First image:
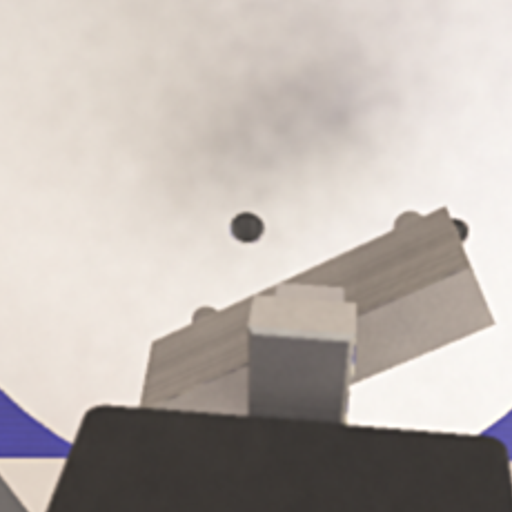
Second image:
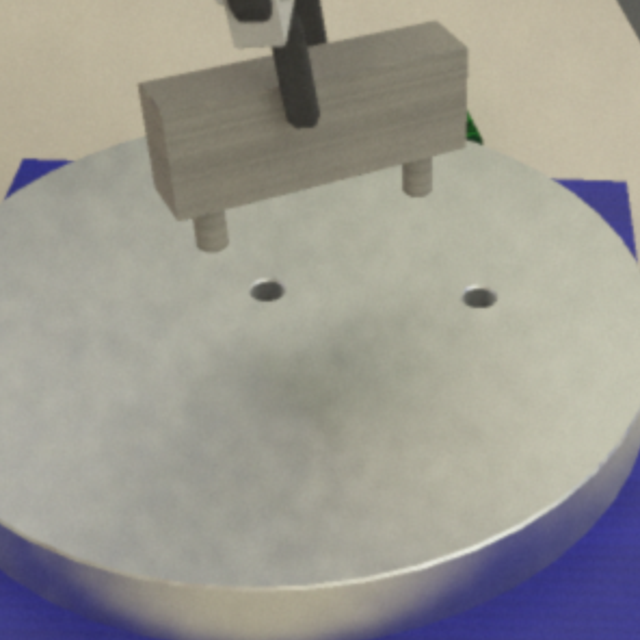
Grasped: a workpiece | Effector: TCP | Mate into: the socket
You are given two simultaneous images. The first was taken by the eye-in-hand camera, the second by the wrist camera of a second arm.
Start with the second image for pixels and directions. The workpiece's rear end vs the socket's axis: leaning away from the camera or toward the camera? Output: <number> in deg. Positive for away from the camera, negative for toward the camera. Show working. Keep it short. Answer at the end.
Leading end at (318, 217)
10 mm back along its center line: (315, 174)
If it were straight, that would be at (315, 175)
The difference has a component of 0.5 px away from the camera
At about 2.78 px/mm, that's 0.5 / 2.78 = 0.2 mm
Its rear end leans asin(0.2 / 10) = 1° that way, so its leading end points toward the camera
So: 1
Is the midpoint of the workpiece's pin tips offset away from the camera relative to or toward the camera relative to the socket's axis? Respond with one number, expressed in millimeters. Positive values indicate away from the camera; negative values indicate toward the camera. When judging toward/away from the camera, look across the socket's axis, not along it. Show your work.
The second image: leading end at (318, 217), socket at (373, 293)
The first image: leading end at (304, 272), socket at (350, 231)
Let g be the gap along the axis, d the offset away from the second image's camera, and s the offset to the right in the second image
s ≈ -10.7 mm
In the second image it looks 15.5 mm out along the axis: 0.79 g + 0.61 d + 0.01 s = 15.5
In the first image it looks 6.1 mm out along the axis: 0.46 g - 0.88 d + 0.13 s = 6.1
Solving: g = 18.8 mm, d = 1.3 mm
So: 1.3
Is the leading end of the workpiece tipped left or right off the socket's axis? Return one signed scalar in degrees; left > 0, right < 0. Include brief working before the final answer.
Leading end at (318, 217)
10 mm back along its center line: (315, 174)
If it were straight, that would be at (315, 175)
The difference has a component of 0.1 px left
At about 5.08 px/mm, that's 0.1 / 5.08 = 0.0 mm
Its rear end leans asin(0.0 / 10) = 0° that way
So: 0
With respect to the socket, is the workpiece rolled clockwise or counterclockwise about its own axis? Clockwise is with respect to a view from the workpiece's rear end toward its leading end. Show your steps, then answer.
Across its leading end, its midline runs from (198, 249) to (429, 187)
Matched to the socket, that would run from (191, 213) to (444, 221)
So it's rolled about 29° counterclockwise
So: Counterclockwise
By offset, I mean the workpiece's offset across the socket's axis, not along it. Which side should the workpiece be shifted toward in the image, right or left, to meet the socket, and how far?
Right, 10.7 mm
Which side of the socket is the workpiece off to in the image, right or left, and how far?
Left, 10.7 mm
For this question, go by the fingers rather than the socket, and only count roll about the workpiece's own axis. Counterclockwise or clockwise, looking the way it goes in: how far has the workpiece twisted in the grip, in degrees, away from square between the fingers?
counterclockwise, 29 degrees
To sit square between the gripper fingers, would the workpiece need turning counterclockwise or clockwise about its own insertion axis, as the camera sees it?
Clockwise
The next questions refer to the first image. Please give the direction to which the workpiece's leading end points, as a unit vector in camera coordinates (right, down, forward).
[-0.05, -0.61, 0.79]
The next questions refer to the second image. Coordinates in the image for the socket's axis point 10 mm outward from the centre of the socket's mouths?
(372, 254)
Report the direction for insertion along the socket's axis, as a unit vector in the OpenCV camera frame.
[-0.06, 0.70, 0.71]
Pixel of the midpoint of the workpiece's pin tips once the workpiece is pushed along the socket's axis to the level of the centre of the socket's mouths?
(323, 291)
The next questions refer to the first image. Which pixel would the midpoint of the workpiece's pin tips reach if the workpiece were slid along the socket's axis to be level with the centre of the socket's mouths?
(301, 229)
